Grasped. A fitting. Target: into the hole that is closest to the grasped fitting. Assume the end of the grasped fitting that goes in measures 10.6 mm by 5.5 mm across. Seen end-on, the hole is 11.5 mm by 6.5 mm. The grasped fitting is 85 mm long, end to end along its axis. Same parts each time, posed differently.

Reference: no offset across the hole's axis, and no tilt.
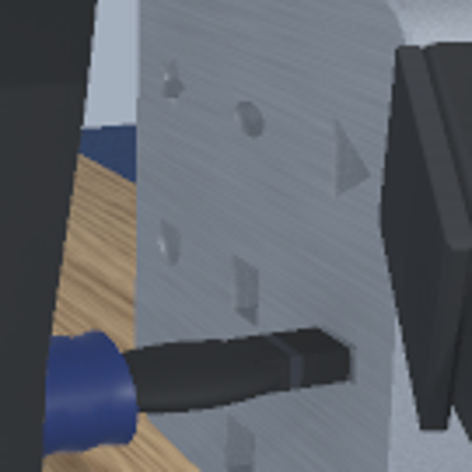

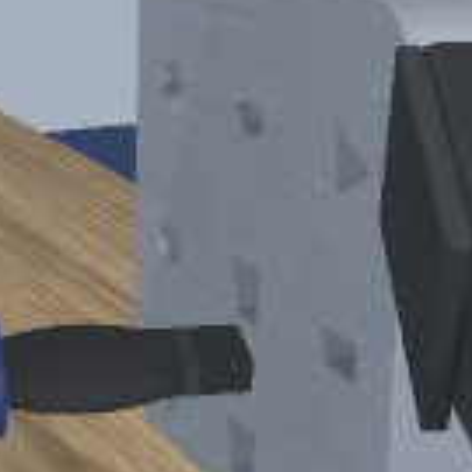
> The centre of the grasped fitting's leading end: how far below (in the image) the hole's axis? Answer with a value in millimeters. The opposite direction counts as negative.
-1
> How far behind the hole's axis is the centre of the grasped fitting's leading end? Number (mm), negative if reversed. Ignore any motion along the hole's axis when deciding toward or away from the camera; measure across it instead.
-1
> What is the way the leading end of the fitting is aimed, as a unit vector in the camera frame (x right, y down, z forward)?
[0.98, -0.04, 0.21]
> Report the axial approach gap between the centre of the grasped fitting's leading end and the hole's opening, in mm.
16 mm

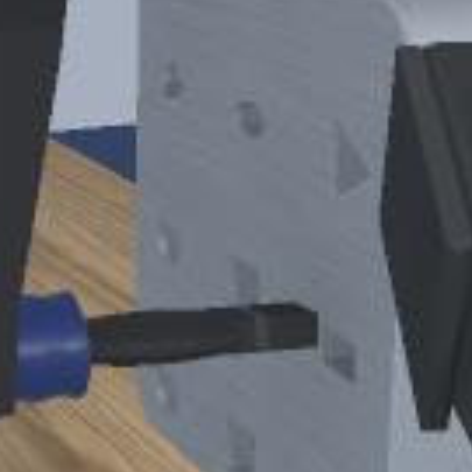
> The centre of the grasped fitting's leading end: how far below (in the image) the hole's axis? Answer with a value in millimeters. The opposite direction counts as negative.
-5
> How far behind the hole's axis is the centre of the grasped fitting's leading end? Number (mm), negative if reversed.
3
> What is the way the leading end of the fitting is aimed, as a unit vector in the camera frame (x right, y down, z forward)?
[0.96, -0.06, 0.27]
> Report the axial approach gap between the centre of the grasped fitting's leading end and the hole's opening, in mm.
3 mm
